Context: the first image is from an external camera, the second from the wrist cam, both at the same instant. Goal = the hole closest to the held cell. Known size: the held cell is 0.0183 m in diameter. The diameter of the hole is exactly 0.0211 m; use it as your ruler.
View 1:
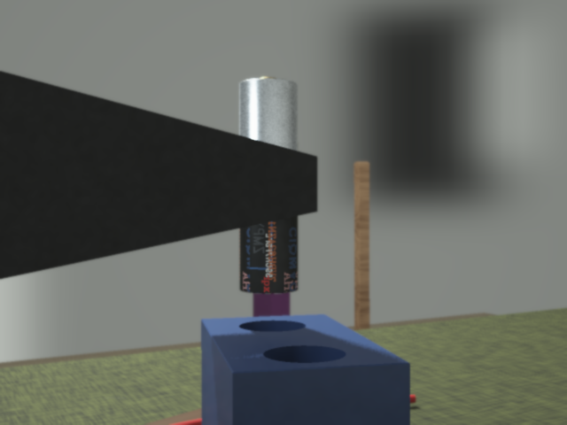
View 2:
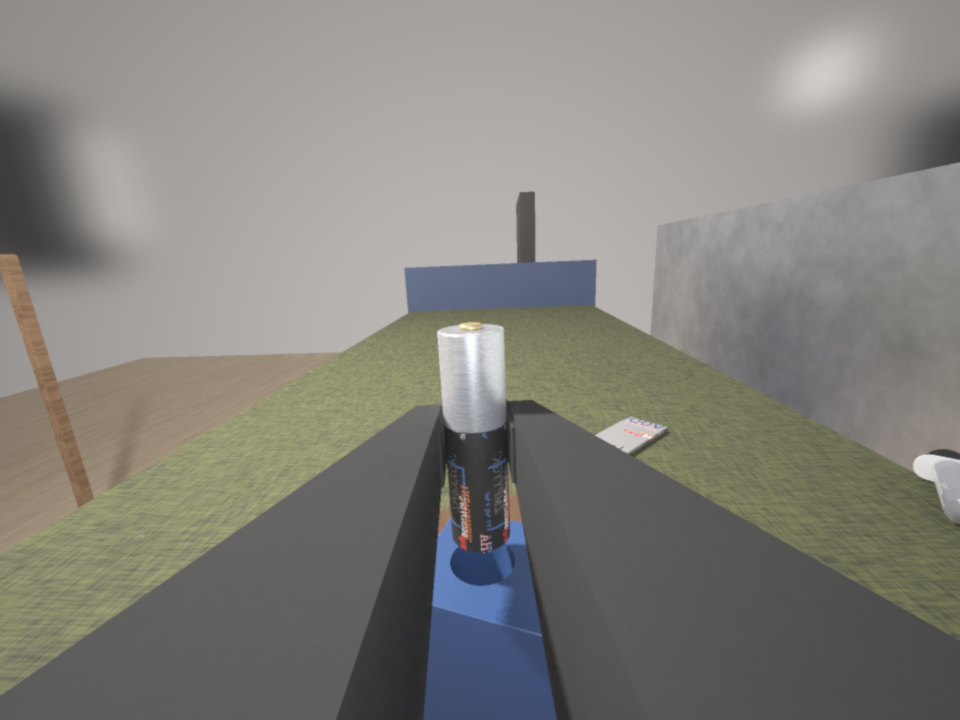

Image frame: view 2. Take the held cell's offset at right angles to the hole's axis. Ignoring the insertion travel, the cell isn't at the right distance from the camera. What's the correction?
Move it farther from the camera.
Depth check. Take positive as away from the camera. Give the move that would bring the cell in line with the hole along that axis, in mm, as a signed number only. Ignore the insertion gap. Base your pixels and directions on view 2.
+1.3
